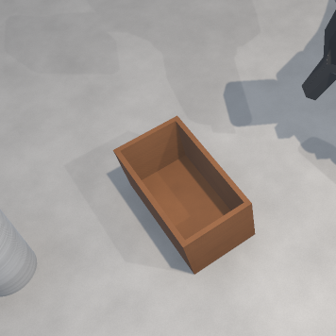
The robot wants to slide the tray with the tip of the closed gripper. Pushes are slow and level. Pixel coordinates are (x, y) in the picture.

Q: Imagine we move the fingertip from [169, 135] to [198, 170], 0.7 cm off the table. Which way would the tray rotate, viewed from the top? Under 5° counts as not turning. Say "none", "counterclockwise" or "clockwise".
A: clockwise
